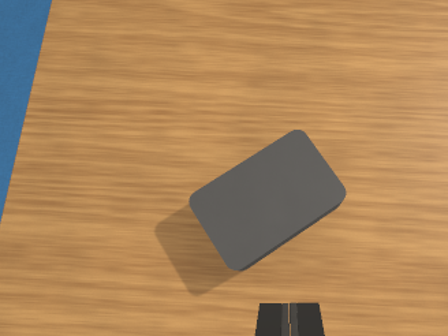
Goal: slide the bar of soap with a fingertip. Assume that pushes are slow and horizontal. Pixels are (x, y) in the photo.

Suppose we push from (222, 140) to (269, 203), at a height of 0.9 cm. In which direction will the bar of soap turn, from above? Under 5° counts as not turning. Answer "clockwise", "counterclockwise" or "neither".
neither
